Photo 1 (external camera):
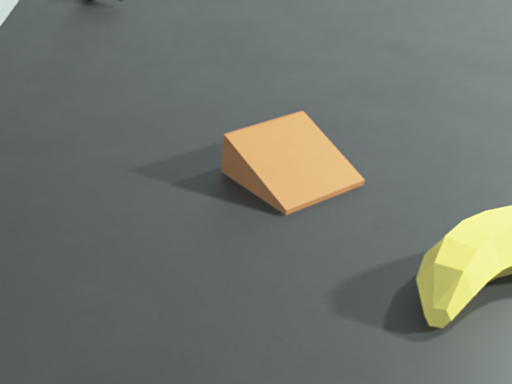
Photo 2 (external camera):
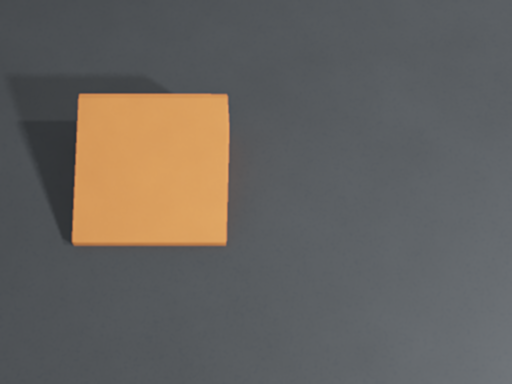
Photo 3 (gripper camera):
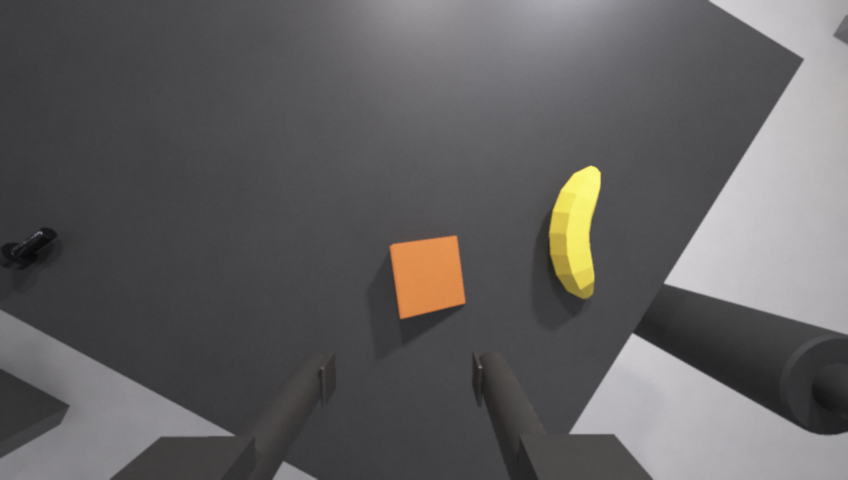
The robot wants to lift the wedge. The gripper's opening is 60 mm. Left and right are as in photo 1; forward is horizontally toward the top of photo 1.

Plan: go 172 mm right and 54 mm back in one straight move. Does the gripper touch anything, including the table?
No
